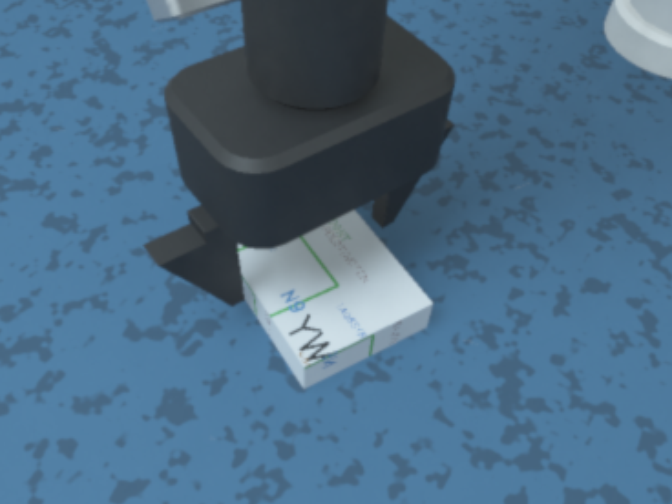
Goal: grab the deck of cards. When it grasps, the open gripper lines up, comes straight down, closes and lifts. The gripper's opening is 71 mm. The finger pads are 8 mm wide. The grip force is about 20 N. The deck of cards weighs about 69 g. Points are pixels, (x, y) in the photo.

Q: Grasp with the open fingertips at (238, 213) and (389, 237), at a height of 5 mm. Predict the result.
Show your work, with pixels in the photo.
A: Way in: clear.
The fingers overlap it by 12 mm from their tips.
They meet a corner or a slope.
That's too steep for friction to hold.
Answer: It slips out as the fingers close.
